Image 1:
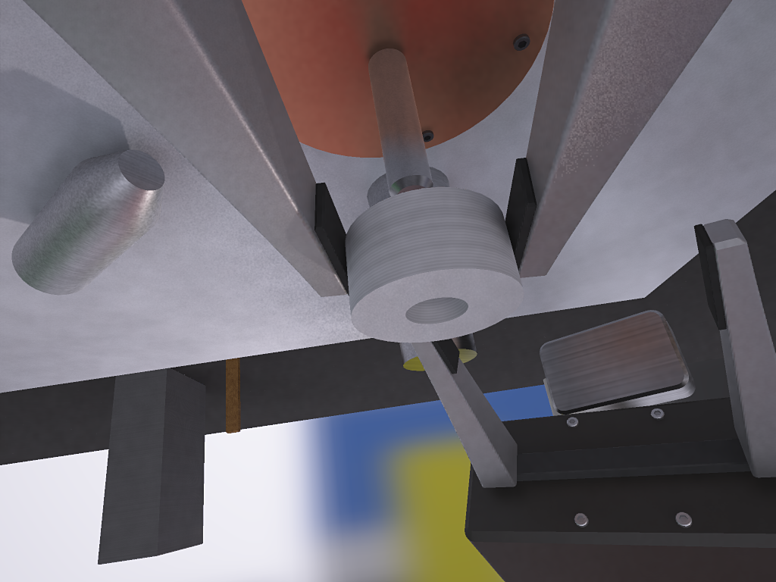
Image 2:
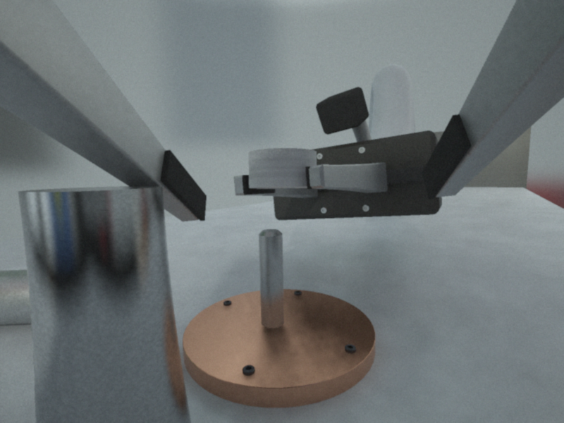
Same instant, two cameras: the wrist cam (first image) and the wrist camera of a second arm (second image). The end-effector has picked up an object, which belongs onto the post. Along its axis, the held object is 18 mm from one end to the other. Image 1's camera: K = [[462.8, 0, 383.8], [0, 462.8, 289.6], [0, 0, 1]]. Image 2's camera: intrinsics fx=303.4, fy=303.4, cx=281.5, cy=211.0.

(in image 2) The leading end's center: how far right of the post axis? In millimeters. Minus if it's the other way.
6.7

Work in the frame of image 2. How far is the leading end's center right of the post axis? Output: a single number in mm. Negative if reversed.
6.7

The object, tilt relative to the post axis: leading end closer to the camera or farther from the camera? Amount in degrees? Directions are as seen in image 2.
Closer, 4°

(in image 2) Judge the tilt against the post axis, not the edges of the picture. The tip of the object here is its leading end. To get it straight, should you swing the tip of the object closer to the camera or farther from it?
farther

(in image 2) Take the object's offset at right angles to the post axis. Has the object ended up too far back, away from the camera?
Yes

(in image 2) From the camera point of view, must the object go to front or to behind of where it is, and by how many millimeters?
To front, 10.6 mm

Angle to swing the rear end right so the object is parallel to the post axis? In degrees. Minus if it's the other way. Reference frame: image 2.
-1
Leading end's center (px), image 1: (424, 237)
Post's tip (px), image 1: (412, 194)
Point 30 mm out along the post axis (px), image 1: (432, 300)
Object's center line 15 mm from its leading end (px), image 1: (434, 299)
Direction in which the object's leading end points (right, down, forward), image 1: [-0.10, -0.89, 0.45]
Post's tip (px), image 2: (270, 230)
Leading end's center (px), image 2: (282, 187)
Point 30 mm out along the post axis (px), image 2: (268, 168)
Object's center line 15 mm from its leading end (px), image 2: (282, 158)
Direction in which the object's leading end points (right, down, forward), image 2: [0.01, 1.00, 0.06]
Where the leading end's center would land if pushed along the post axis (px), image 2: (283, 226)
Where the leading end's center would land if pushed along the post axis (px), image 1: (409, 164)

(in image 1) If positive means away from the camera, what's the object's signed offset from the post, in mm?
-12.5 mm

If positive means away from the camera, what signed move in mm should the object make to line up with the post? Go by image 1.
+12.5 mm
